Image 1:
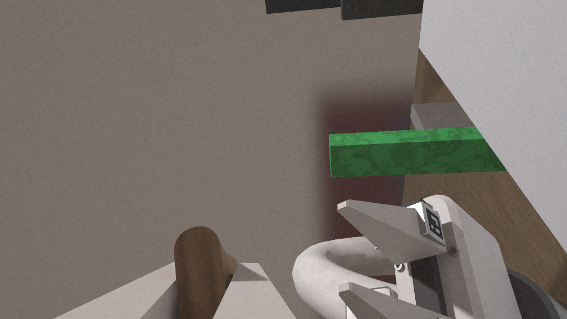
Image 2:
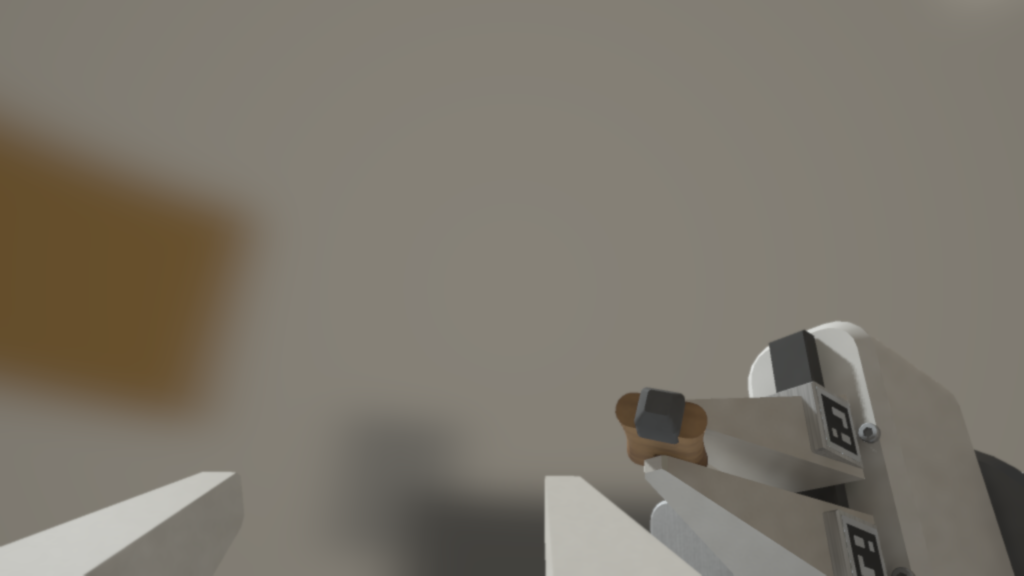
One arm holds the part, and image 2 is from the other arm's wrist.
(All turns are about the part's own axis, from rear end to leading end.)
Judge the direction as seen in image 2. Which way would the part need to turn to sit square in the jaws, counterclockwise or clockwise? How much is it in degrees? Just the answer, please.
13° counterclockwise

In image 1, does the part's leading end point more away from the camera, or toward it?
away
